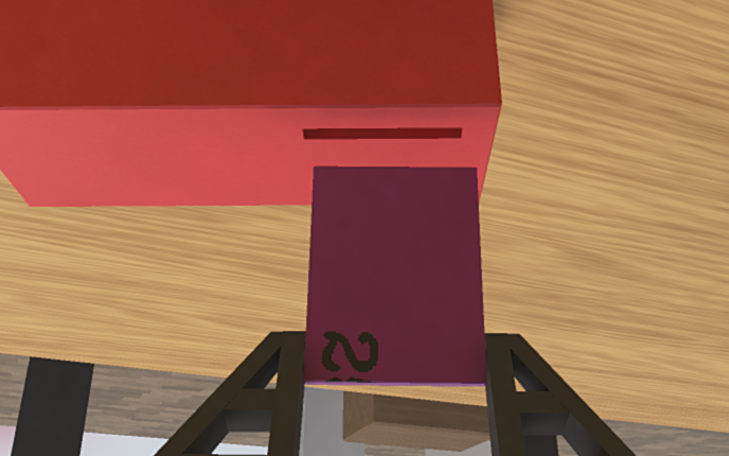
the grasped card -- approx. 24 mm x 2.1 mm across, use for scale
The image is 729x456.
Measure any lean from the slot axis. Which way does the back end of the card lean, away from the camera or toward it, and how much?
Away from the camera, 3 degrees.
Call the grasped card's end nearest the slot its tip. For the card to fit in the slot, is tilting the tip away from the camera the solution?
Yes
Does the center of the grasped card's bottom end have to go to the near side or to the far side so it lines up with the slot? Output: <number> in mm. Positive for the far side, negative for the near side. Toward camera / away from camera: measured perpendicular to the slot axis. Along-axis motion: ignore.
+4
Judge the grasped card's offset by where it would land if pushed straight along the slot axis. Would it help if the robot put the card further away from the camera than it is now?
Yes
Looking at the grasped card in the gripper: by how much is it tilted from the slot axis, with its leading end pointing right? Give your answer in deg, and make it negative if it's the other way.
+1
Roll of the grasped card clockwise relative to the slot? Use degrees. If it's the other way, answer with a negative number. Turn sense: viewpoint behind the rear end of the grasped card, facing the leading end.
0
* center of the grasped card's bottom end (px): (395, 169)
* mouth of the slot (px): (382, 133)
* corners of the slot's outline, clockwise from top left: (302, 128), (463, 127), (461, 138), (303, 139)
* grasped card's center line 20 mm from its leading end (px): (395, 297)
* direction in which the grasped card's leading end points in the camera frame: [0.01, -0.91, 0.41]
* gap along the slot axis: 9 mm
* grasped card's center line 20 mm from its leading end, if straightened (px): (397, 295)
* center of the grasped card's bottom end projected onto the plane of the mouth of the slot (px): (394, 120)
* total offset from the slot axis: 4 mm
